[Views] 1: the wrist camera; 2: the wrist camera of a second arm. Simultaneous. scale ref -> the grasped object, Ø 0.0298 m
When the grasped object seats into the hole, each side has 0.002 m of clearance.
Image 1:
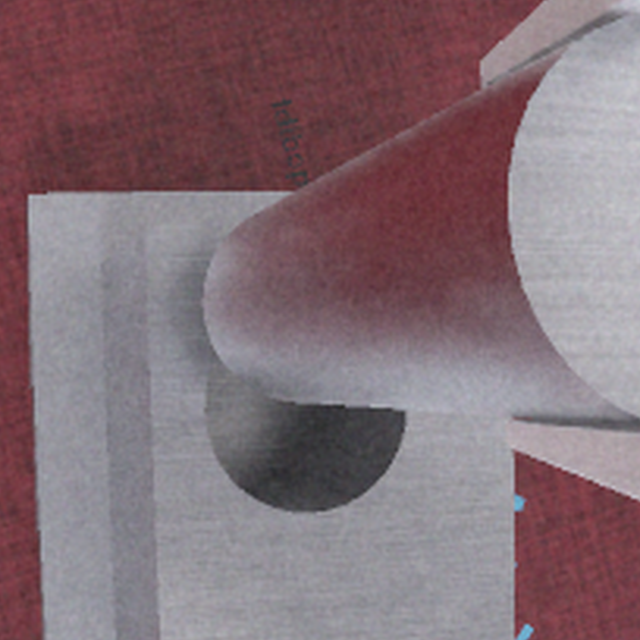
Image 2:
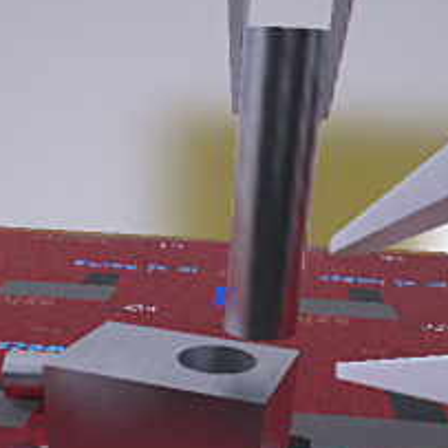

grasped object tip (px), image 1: (301, 302)
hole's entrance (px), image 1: (308, 408)
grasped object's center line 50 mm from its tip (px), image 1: (418, 276)
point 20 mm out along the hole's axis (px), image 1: (344, 411)
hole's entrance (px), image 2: (217, 359)
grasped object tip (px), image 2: (260, 329)
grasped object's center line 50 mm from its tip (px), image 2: (271, 202)
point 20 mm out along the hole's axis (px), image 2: (220, 313)
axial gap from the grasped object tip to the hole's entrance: 14 mm
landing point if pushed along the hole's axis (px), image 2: (257, 361)
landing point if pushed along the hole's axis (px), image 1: (277, 308)
